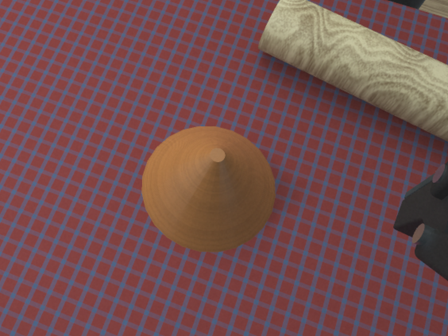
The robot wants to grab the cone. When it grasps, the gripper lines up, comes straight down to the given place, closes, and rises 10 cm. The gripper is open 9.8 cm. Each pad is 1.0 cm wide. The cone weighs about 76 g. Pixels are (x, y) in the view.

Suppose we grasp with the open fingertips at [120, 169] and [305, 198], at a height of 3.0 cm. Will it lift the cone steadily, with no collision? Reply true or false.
false
